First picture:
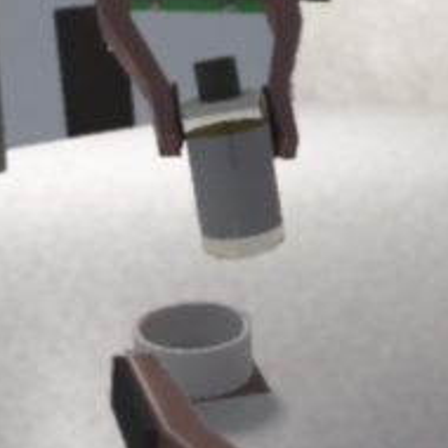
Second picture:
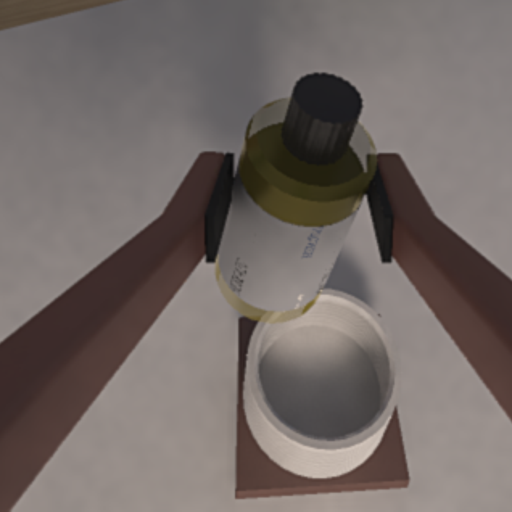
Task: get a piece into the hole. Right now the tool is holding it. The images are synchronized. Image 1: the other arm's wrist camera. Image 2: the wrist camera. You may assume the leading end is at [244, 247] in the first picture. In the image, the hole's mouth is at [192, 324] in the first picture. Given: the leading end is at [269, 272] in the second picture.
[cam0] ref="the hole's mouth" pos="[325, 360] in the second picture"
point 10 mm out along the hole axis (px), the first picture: [191, 298]
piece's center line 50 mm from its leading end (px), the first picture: [221, 100]
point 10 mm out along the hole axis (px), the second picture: [330, 342]
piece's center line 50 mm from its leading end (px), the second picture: [313, 141]
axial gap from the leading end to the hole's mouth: 0.0297 m
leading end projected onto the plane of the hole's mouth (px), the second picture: [260, 333]
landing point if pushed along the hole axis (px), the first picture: [246, 328]

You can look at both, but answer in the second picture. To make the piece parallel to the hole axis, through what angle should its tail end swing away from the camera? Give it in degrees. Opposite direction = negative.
1

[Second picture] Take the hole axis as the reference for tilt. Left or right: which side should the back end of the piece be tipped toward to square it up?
Left

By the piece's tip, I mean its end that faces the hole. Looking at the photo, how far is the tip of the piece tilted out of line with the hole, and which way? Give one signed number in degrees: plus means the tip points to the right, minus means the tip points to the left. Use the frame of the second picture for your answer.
-6°

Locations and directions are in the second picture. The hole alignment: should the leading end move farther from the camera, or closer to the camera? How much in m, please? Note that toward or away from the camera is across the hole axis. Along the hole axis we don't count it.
closer, 0.0034 m

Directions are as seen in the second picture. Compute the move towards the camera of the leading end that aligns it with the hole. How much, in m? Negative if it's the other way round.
0.0034
